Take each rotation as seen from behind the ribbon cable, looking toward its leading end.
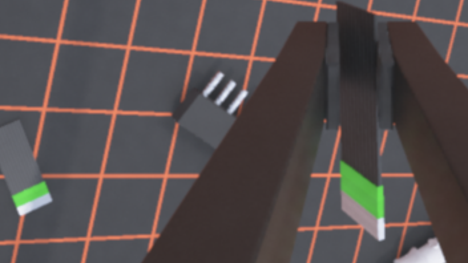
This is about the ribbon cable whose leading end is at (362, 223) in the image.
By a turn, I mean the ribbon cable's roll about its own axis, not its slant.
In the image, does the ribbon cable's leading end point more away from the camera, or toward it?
Away
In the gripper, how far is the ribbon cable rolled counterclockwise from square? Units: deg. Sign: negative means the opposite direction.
29
